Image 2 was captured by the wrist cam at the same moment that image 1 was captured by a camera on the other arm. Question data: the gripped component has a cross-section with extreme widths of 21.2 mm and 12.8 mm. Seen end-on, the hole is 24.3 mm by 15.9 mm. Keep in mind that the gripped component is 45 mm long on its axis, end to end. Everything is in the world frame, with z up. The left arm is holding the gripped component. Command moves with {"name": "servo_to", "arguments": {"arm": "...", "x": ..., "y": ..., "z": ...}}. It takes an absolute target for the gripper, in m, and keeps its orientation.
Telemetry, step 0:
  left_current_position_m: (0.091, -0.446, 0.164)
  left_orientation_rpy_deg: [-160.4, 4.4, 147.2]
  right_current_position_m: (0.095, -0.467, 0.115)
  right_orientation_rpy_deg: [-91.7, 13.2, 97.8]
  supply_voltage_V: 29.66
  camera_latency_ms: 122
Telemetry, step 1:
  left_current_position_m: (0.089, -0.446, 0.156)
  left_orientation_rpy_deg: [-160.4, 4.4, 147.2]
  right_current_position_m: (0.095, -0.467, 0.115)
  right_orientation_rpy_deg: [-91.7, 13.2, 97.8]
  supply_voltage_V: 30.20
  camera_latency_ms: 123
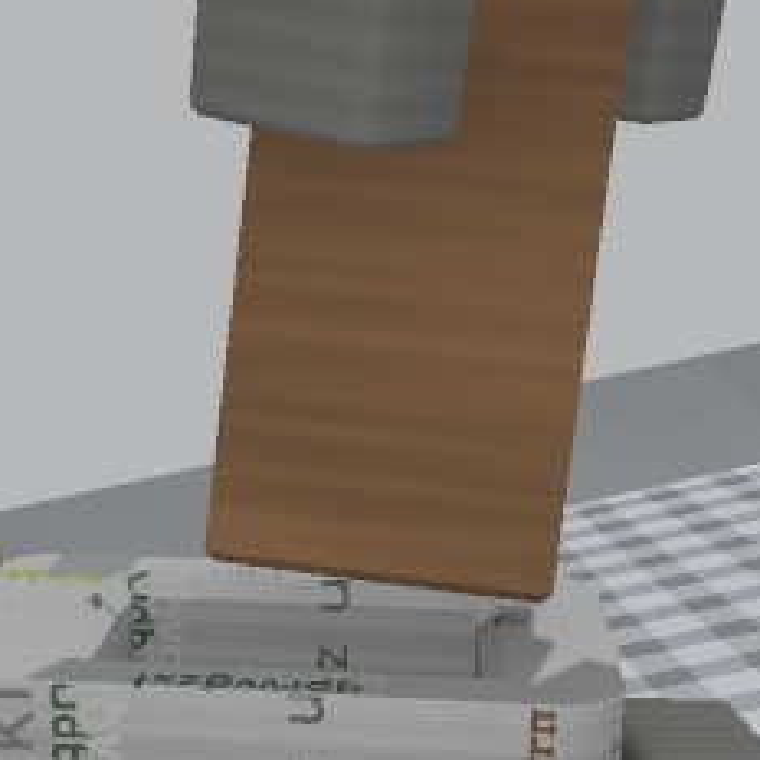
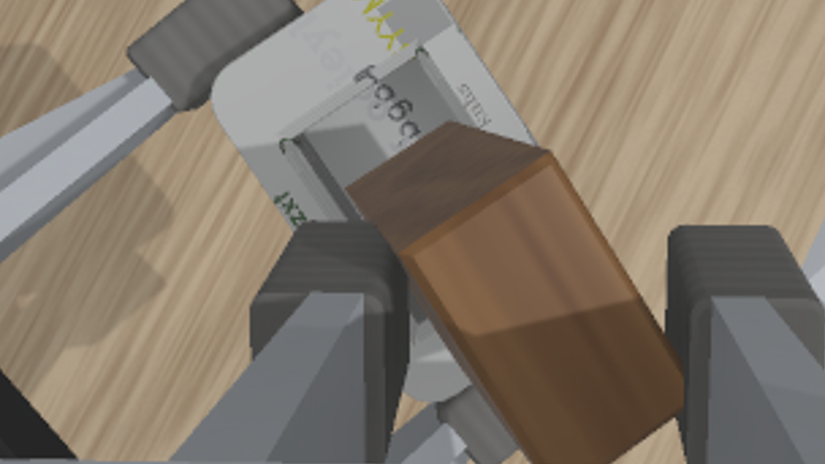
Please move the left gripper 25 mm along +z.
{"name": "servo_to", "arguments": {"arm": "left", "x": 0.089, "y": -0.446, "z": 0.181}}

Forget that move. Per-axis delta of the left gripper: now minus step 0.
(-0.002, 0.000, -0.008)

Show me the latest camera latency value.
123 ms
